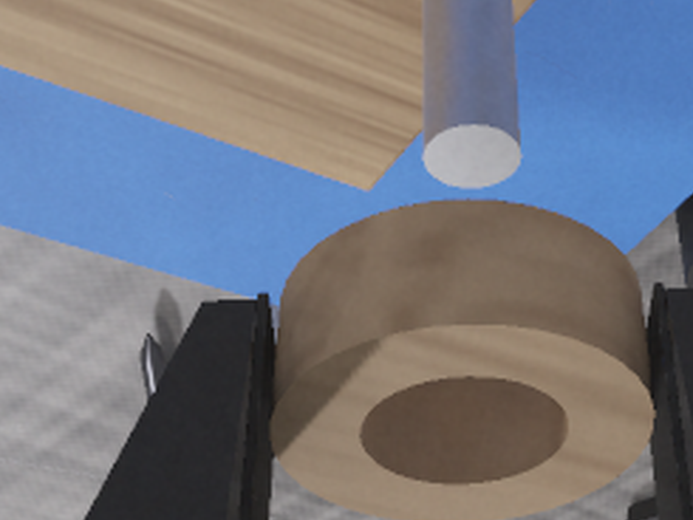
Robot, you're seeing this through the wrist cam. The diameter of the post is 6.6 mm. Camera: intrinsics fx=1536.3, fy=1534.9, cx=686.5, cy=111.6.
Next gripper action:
It's lined up and straight, so slide it straight on.
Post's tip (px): [472, 157]
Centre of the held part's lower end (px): [463, 308]
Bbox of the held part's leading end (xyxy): [280, 196, 641, 402]
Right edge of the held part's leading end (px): [640, 301]
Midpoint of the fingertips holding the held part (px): [464, 327]
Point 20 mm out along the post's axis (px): [479, 413]
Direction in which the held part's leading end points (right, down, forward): [-0.11, -0.74, 0.66]
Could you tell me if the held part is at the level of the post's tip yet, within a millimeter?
No
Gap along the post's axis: 12 mm
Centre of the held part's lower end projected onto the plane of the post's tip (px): [460, 167]
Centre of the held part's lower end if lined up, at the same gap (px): [476, 297]
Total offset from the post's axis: 1 mm
